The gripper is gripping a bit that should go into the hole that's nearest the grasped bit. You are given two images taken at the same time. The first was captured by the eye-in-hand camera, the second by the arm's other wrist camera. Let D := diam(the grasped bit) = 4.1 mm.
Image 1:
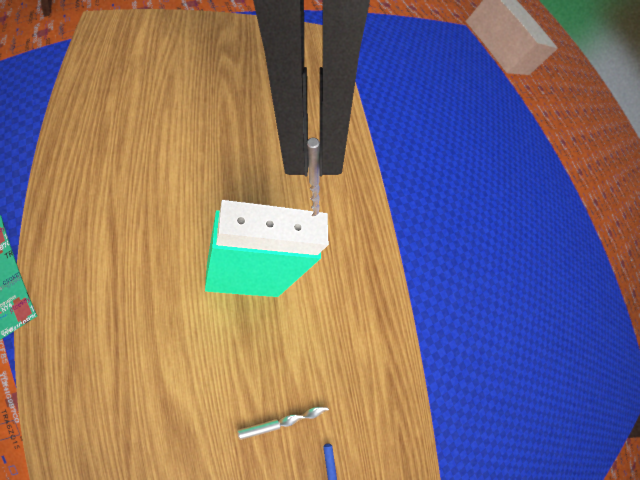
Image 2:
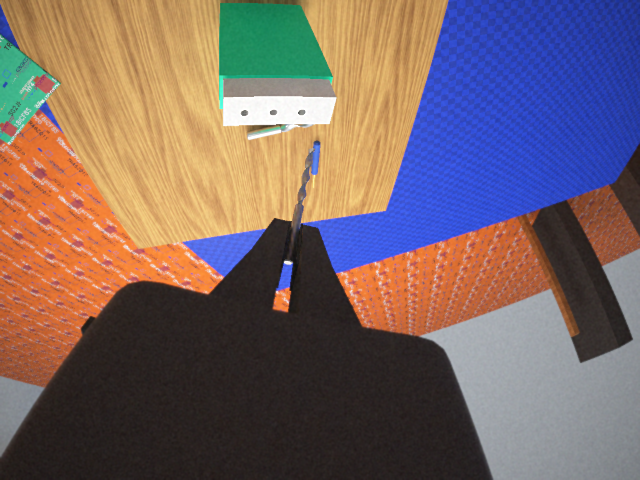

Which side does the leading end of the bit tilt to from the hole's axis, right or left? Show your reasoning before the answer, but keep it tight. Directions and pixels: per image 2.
Leading end at (311, 149)
50 mm back along its center line: (294, 231)
If it were straight, that would be at (333, 230)
The difference has a component of 38.8 px left
At about 2.29 px/mm, that's 38.8 / 2.29 = 16.9 mm
Its rear end leans asin(16.9 / 50) = 20° that way, so its leading end points right
Final answer: right
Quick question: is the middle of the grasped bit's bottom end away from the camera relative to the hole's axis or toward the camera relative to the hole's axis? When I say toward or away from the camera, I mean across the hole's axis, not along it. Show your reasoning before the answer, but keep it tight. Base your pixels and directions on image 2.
Image 2: leading end at (311, 149), hole at (301, 112)
Image 1: leading end at (315, 214), hole at (297, 227)
Let g be the gap along the axis, d the offset away from image 2's camera, and s the offset to the right in image 2
s ≈ -0.2 mm
In image 2 it looks 19.9 mm out along the axis: 0.65 g + 0.76 d = 19.9
In image 1 it looks 10.2 mm out along the axis: 0.47 g - 0.52 d + 0.71 s = 10.2
Solving: g = 26.2 mm, d = 3.8 mm
Final answer: away
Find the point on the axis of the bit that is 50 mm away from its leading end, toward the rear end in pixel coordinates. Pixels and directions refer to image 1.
(313, 164)
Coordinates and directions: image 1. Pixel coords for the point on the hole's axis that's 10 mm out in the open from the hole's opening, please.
(303, 220)
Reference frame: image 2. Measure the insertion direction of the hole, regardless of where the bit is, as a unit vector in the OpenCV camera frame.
[-0.20, -0.84, 0.49]
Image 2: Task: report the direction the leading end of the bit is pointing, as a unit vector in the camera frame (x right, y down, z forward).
[0.14, -0.86, 0.49]
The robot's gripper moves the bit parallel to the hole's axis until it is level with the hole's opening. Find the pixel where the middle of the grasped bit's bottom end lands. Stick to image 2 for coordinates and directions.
(302, 117)
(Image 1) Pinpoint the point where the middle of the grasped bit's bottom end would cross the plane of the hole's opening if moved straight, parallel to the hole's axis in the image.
(300, 233)
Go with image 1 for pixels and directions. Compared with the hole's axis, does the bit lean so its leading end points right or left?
right
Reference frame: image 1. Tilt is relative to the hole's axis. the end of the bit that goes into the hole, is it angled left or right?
right
